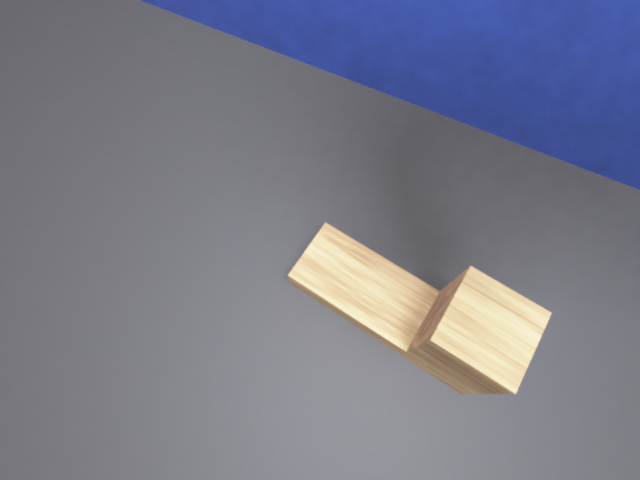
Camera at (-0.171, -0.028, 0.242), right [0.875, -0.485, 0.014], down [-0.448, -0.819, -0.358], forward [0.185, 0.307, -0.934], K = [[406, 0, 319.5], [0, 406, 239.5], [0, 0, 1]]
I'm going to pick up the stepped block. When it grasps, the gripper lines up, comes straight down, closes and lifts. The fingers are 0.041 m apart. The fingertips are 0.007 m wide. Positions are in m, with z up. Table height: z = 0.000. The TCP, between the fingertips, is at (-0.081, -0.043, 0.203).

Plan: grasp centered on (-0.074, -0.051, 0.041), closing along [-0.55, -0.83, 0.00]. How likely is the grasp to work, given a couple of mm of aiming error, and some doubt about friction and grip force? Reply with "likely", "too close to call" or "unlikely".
unlikely
